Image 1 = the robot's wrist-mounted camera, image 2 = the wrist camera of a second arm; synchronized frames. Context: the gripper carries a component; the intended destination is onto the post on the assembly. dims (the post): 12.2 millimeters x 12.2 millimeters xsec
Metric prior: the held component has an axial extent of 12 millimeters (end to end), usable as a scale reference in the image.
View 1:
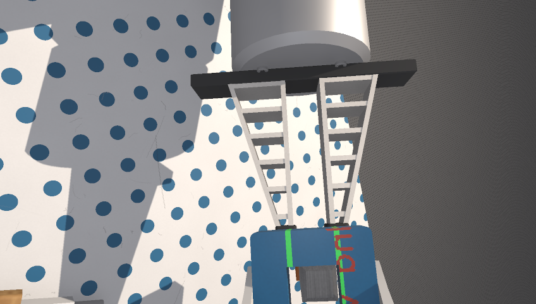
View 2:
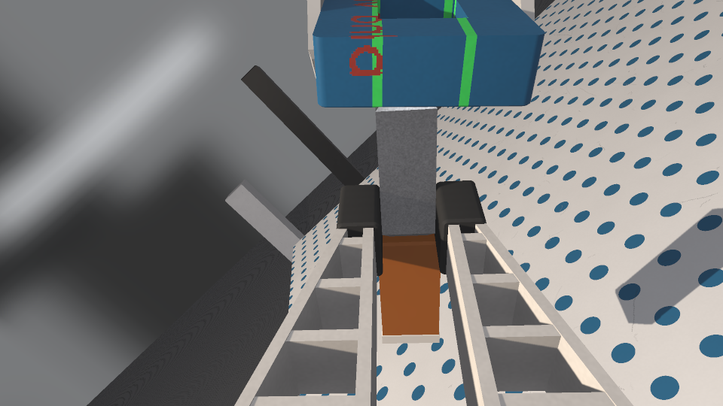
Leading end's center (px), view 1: (313, 285)
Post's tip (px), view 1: (319, 284)
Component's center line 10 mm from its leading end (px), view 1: (314, 292)
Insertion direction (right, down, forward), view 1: [0.06, 0.11, 0.99]
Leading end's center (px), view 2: (415, 69)
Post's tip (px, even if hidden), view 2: (404, 91)
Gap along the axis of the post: 4.6 mm
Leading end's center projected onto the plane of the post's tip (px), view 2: (416, 92)
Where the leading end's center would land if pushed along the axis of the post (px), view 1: (312, 281)
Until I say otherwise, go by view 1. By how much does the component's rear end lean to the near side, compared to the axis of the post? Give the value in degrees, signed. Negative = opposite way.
+4
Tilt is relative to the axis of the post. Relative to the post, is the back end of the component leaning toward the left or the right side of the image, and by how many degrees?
Toward the left side, 2 degrees
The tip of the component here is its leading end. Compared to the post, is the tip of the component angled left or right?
Right.
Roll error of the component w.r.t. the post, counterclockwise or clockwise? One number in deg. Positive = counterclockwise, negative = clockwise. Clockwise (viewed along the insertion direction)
+1
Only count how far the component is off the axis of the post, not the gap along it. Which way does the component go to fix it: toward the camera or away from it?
Away from the camera, 1.5 mm.
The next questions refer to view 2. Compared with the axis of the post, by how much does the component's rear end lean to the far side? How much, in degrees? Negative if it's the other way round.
-4
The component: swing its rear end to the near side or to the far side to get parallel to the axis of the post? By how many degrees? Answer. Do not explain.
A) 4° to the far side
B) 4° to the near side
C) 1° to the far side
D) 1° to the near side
A
